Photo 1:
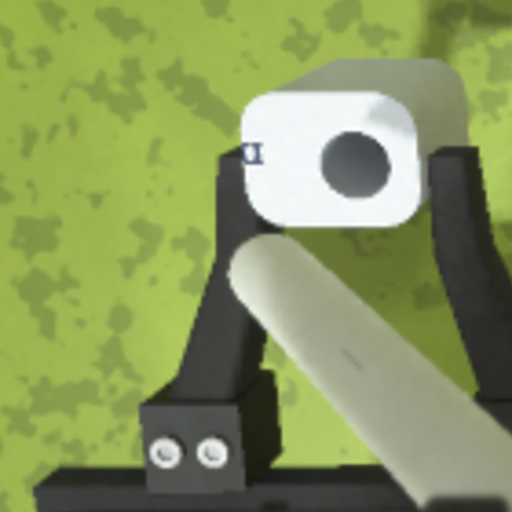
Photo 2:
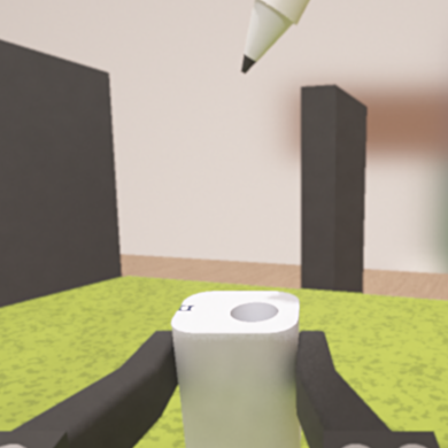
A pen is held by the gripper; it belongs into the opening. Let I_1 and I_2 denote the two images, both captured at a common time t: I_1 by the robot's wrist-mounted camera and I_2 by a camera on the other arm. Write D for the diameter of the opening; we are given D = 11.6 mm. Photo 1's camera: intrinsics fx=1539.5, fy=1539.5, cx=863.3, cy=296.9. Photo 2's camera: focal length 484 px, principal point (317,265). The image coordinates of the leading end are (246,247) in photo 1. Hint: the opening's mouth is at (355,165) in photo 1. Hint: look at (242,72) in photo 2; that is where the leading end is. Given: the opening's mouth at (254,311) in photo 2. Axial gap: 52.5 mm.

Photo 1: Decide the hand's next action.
Tilt the pen's rear end 31° left, pivoting on its leading end. Then guide it straight in.
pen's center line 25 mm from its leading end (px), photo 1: (295,296)
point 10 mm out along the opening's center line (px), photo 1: (338,178)
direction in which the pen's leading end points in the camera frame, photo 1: [-0.55, -0.26, 0.79]
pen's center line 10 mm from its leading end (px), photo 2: (267,25)
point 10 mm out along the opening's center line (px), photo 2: (252,272)
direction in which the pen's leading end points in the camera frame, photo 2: [-0.52, 0.80, 0.30]
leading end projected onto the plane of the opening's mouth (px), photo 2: (254,311)
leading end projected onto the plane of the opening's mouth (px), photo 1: (355,165)
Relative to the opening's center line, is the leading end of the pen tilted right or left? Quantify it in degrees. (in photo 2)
31° left
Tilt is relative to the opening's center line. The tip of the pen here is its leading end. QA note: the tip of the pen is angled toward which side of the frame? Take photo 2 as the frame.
Left
